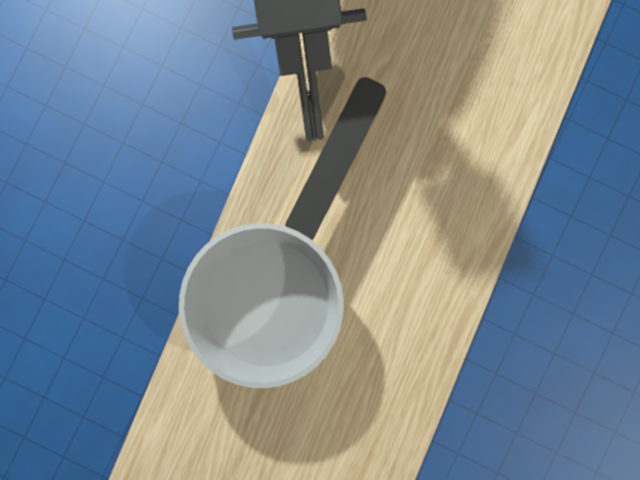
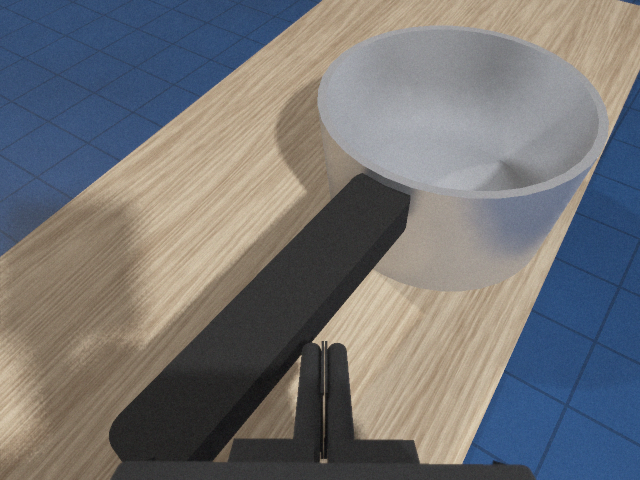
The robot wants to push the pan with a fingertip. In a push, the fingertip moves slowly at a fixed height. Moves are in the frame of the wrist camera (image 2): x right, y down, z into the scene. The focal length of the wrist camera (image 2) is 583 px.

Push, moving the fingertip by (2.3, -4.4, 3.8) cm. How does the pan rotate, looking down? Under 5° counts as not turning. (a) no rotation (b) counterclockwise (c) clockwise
c

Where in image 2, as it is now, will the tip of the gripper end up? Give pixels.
(390, 218)

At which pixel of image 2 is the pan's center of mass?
(435, 178)

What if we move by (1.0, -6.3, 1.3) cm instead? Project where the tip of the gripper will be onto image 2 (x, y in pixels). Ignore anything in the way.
(355, 154)

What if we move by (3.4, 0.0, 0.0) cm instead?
(443, 369)
